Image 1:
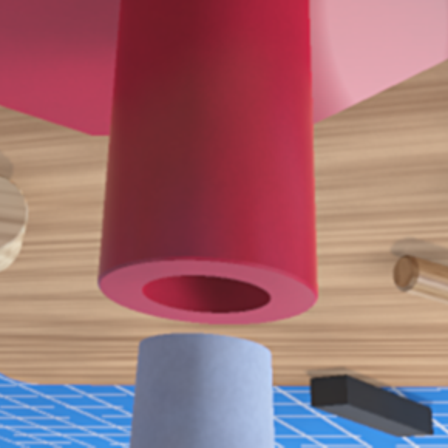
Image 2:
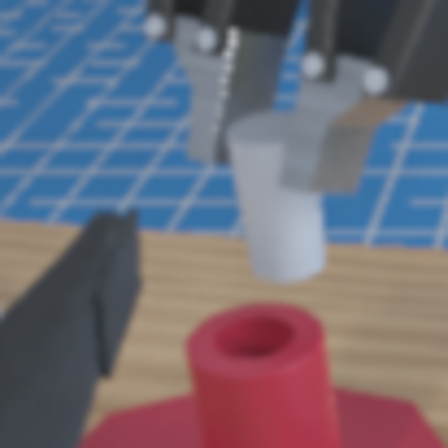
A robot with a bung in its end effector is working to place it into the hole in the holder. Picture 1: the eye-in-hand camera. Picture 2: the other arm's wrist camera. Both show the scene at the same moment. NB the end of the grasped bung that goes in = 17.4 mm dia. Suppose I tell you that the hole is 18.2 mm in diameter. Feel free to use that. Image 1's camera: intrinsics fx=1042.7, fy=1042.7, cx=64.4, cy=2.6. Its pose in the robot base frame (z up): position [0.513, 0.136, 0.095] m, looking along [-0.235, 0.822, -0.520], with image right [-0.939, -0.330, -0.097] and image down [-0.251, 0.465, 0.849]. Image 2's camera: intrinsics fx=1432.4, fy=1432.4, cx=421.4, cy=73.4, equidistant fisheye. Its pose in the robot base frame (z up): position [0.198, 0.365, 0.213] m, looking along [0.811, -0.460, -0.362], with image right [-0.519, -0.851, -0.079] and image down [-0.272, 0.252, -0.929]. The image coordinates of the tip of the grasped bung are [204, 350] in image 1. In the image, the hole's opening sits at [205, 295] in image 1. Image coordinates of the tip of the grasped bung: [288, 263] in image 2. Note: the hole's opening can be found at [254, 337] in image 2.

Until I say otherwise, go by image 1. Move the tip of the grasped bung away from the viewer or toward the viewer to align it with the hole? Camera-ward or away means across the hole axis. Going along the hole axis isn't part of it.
Away
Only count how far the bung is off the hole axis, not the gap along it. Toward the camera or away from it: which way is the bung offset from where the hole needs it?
Toward
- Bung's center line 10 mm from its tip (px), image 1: [201, 436]
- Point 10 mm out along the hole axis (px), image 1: [204, 367]
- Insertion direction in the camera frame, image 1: [0.10, -0.85, 0.52]
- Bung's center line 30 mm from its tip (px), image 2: [271, 139]
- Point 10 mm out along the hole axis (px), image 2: [247, 297]
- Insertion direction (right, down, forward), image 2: [0.08, 0.93, 0.36]
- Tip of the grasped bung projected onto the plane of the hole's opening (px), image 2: [294, 307]
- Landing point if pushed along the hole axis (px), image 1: [206, 262]
